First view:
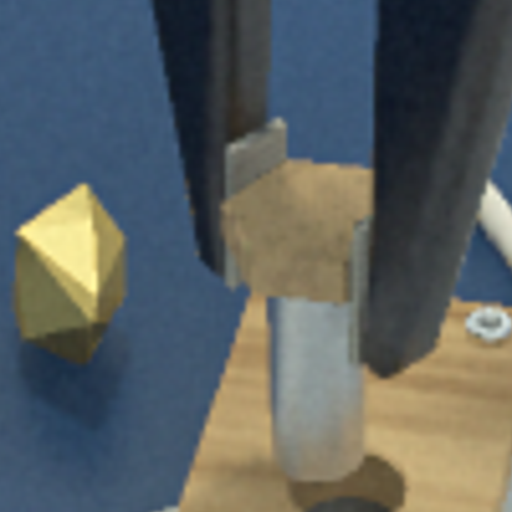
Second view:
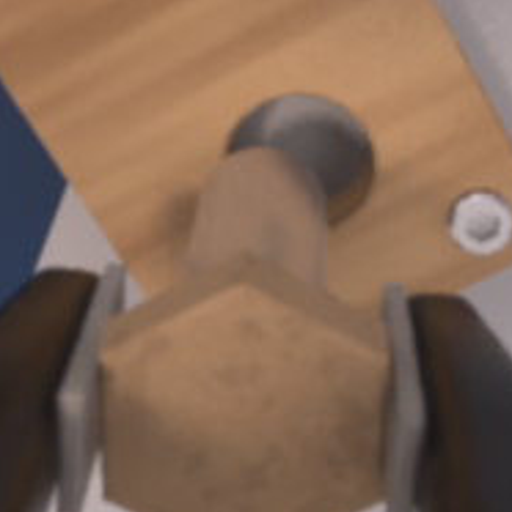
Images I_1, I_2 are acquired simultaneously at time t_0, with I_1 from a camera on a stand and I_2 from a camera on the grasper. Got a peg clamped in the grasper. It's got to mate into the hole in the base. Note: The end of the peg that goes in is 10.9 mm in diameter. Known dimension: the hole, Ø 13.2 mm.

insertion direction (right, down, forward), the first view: [-0.03, 0.85, 0.53]

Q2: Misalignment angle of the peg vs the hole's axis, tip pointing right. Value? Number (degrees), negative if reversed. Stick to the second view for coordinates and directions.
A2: 0
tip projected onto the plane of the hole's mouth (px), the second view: (264, 185)
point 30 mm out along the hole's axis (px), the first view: (350, 281)
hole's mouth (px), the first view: (348, 486)
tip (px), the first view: (318, 455)
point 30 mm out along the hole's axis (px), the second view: (296, 324)
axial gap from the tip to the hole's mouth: 4.1 mm

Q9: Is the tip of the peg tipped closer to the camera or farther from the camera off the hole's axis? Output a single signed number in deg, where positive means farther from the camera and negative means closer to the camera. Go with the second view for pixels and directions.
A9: -2

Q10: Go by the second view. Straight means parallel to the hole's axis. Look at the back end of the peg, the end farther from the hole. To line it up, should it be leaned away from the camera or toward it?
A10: Toward it
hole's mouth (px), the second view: (299, 167)
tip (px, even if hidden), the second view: (263, 202)
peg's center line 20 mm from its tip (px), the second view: (253, 313)

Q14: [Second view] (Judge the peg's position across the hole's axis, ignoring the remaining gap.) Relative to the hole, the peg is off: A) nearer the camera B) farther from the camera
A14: B

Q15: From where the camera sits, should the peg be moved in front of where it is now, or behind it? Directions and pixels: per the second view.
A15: in front
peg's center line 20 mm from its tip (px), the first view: (316, 321)
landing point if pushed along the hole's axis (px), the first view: (318, 482)
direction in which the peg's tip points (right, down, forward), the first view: [-0.01, 0.84, 0.54]

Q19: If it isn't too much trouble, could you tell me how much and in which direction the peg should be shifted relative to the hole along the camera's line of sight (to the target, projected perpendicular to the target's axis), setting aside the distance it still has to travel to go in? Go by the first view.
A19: 0.8 mm toward the camera

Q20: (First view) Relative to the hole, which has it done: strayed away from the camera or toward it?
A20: away
